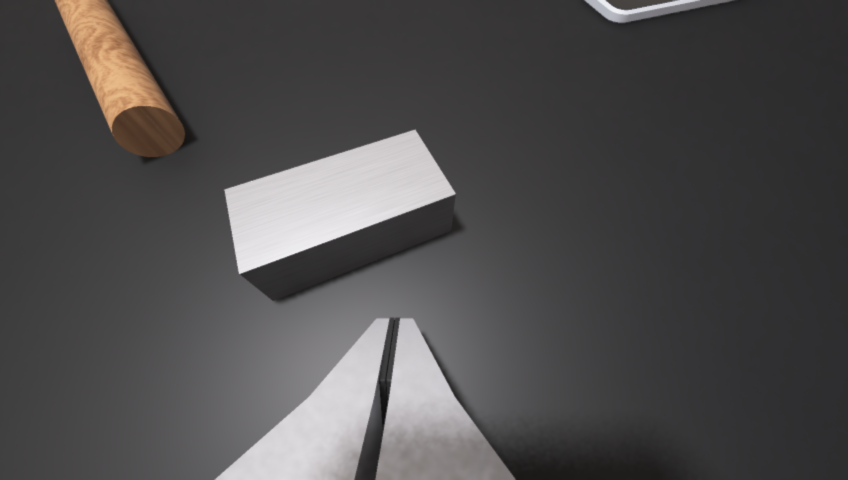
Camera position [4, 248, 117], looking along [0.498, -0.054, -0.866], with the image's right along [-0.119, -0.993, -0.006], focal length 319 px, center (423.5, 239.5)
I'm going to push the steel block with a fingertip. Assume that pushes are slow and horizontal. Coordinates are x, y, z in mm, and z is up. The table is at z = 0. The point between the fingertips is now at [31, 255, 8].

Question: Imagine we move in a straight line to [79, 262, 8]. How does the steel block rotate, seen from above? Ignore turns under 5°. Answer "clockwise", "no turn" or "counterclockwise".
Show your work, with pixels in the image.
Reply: The push goes from [395, 337] to [371, 219].
In the image, it goes mostly up.
The center of mass is at [346, 211]. Projected to the push's height, it's at [349, 218].
The push's line passes right of the center of mass.
Pushing up, right of the center of mass, turns it counterclockwise.
Answer: counterclockwise

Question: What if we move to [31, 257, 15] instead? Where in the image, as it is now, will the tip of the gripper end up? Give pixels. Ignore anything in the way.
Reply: [388, 332]

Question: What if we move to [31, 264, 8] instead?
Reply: [370, 340]
